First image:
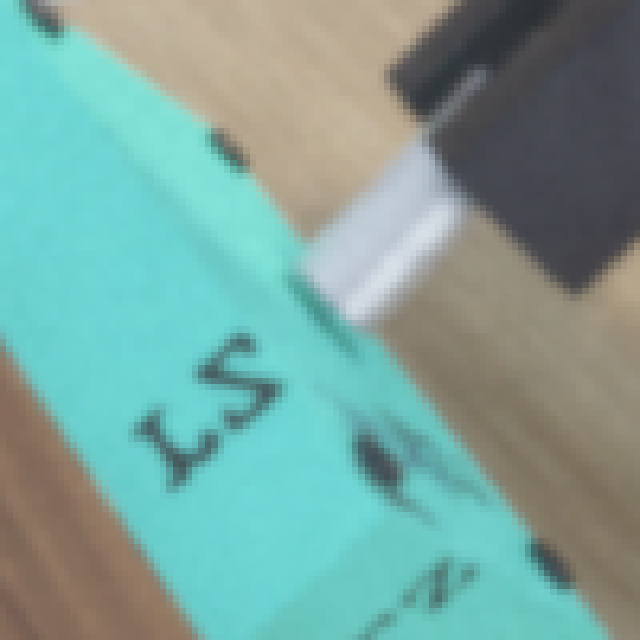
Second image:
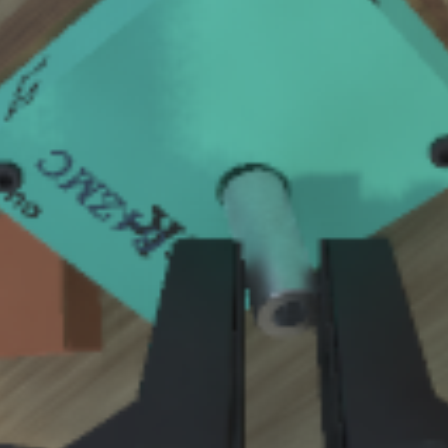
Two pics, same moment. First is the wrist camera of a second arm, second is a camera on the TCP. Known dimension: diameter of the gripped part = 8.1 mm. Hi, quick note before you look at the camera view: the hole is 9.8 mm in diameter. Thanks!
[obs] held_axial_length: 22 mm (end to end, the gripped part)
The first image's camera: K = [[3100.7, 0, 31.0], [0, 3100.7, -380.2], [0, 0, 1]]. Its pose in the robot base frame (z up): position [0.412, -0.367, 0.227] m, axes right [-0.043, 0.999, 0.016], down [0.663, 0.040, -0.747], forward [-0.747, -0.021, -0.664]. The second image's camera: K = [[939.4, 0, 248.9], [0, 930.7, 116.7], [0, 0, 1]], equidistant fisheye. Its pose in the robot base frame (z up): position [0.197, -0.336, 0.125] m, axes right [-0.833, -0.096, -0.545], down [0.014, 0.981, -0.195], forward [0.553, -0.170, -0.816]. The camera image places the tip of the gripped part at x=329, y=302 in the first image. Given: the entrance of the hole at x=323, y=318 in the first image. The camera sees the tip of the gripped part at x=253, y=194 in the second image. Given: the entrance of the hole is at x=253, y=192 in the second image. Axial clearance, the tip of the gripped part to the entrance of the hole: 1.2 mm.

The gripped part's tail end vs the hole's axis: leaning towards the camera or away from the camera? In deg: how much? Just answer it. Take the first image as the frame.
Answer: away, 10°
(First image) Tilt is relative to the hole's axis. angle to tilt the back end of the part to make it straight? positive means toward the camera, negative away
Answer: +10°
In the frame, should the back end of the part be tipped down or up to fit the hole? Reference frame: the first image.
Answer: down
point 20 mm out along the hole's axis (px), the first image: x=509, y=147
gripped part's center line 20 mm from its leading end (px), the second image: x=287, y=304
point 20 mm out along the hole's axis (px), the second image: x=253, y=302
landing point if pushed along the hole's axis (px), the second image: x=253, y=189
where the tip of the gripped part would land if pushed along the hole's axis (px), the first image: x=317, y=313
